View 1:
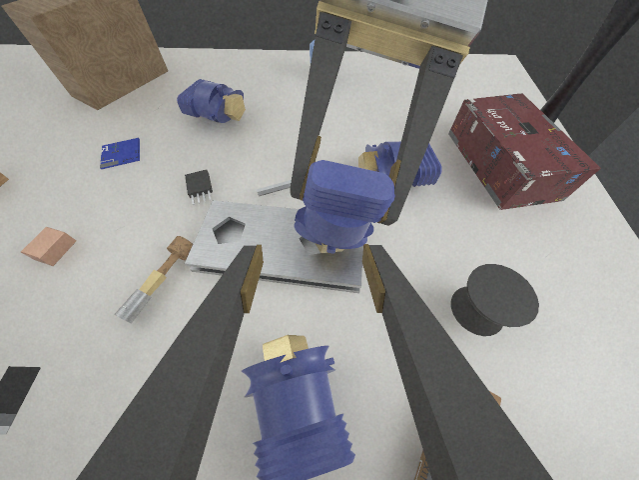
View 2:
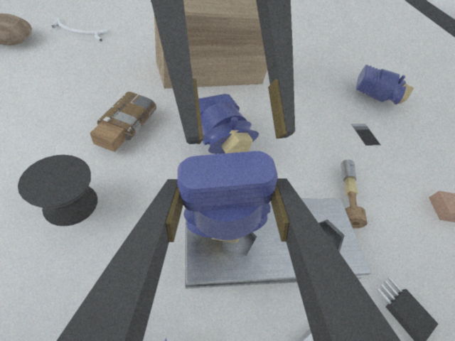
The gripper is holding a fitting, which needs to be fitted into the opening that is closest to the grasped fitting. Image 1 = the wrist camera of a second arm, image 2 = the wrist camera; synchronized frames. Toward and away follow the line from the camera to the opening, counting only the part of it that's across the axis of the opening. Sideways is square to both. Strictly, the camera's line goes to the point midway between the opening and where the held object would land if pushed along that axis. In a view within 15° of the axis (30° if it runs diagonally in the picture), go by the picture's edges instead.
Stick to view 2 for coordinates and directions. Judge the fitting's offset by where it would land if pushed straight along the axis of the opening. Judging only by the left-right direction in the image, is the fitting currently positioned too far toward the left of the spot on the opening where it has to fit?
Yes

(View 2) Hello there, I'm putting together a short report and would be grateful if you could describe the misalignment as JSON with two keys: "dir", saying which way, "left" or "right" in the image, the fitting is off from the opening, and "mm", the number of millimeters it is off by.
{"dir": "left", "mm": 9.7}

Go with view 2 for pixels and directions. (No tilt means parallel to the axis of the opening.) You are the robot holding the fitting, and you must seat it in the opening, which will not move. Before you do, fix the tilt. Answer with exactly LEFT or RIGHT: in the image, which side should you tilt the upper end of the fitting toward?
RIGHT

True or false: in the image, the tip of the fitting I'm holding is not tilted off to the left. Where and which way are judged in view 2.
True

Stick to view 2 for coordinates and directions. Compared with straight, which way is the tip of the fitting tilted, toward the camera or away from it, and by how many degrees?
Away from the camera, 5°

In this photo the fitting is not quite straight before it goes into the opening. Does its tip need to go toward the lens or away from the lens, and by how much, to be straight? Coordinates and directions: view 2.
Toward the lens, 5°

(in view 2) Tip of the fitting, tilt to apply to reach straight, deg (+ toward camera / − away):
5°
